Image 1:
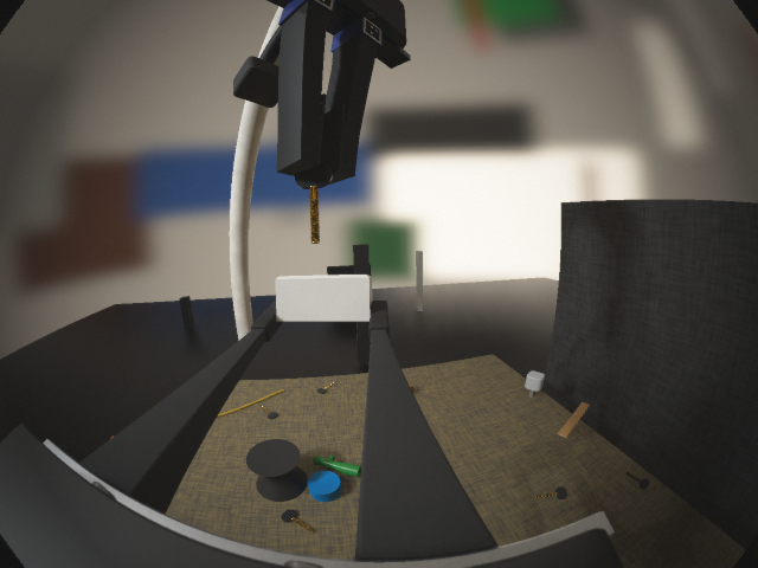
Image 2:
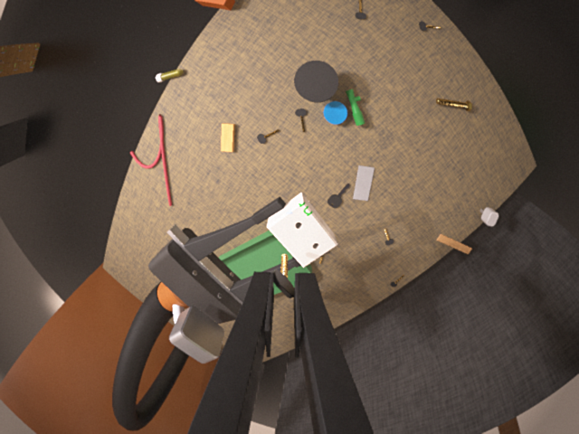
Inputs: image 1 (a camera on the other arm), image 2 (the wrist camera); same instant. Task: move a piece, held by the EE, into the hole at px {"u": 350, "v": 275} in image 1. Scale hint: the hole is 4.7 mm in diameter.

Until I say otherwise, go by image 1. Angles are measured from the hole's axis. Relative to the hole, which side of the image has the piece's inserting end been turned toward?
Right

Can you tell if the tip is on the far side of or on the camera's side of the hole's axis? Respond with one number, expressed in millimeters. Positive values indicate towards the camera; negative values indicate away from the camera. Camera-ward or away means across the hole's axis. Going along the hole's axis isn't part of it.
14.0

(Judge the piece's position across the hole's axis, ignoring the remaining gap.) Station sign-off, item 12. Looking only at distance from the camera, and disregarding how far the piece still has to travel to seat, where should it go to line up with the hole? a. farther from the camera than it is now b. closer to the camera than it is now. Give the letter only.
a

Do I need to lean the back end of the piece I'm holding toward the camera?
Yes.
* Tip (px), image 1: x=315, y=242
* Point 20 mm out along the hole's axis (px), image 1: x=350, y=233
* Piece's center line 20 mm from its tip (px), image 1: x=314, y=198
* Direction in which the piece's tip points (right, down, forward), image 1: [0.07, 1.00, -0.03]
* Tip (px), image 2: x=284, y=256
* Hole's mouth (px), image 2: x=316, y=246
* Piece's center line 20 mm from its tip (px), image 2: x=284, y=273
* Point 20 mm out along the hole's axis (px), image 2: x=319, y=261
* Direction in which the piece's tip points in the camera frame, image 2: [-0.01, -0.30, 0.95]
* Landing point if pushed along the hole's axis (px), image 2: x=285, y=246
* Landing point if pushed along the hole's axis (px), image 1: x=315, y=275

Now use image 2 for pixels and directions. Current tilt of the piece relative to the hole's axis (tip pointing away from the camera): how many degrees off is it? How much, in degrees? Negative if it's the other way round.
4

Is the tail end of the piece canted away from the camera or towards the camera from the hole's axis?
Towards

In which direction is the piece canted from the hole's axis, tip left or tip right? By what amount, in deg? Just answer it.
0°
